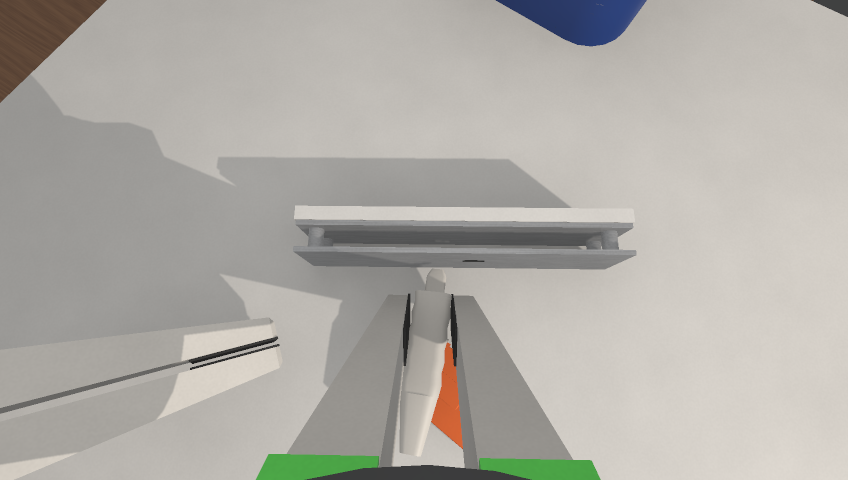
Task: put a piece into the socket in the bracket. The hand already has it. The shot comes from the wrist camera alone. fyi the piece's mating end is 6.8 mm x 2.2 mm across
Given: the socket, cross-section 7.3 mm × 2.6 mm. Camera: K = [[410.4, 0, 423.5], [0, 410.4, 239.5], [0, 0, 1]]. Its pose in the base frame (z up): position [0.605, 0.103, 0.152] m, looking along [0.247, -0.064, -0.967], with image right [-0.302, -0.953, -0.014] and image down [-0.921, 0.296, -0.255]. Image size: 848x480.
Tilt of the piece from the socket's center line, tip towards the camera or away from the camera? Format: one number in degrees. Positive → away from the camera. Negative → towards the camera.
7
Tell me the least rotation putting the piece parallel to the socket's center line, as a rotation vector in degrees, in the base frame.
[-2, -6, 8]
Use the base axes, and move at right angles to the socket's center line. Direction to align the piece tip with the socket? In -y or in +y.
-y
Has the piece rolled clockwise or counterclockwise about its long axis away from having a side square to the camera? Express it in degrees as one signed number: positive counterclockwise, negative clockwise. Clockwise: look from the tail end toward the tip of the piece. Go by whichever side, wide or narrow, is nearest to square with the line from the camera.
11
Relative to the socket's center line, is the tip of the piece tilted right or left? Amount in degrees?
Right, 7 deg
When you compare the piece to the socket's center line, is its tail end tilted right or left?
Left
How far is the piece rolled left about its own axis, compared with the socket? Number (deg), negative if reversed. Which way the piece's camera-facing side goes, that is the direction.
10
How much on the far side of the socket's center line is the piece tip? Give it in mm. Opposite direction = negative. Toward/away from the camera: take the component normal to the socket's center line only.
0.8
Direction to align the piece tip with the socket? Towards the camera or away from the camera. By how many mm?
Towards, 0.8 mm
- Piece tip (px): (437, 269)
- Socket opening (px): (473, 261)
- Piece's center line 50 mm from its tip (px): (414, 425)
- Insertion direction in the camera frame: [0.01, -0.97, 0.25]
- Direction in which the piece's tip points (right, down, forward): [0.15, -0.92, 0.36]
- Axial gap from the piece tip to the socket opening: 2.8 mm
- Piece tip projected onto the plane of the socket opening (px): (437, 261)
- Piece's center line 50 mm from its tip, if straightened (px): (436, 425)
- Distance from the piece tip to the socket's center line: 12.4 mm
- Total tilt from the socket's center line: 10 deg
